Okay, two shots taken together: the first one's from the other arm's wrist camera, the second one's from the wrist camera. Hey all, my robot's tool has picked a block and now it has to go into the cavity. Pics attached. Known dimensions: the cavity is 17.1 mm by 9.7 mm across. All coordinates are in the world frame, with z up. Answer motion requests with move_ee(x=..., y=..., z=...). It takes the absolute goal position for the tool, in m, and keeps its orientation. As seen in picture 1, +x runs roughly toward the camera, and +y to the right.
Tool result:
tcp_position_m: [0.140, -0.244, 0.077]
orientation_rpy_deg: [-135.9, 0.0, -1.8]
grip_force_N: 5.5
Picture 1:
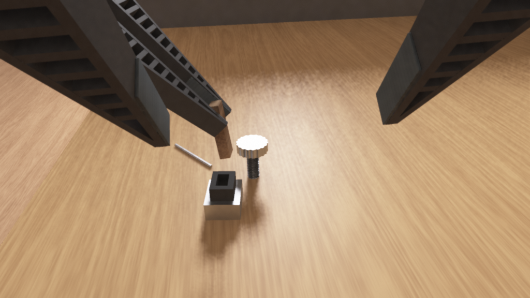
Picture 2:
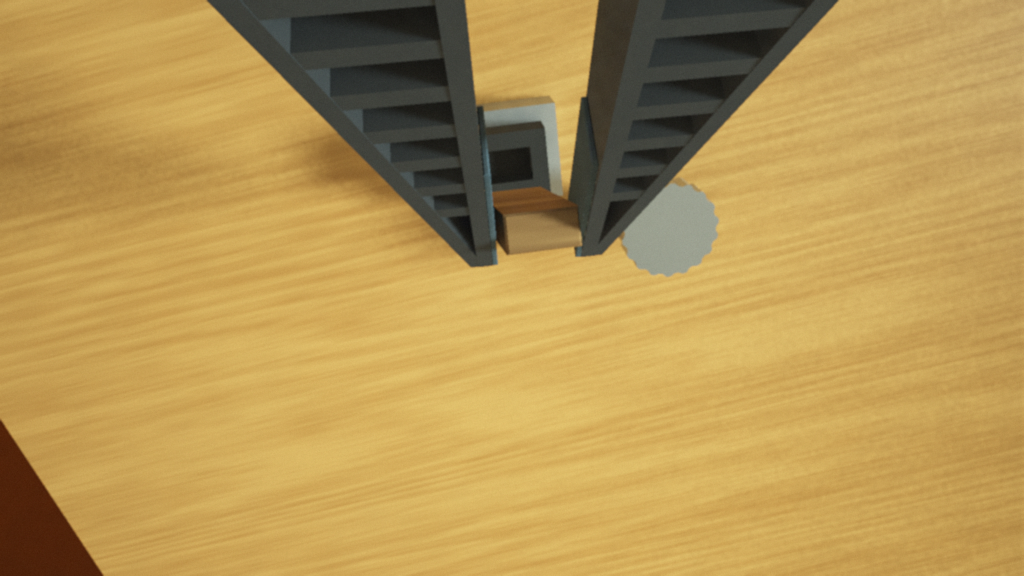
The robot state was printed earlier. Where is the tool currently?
[0.140, -0.244, 0.077]
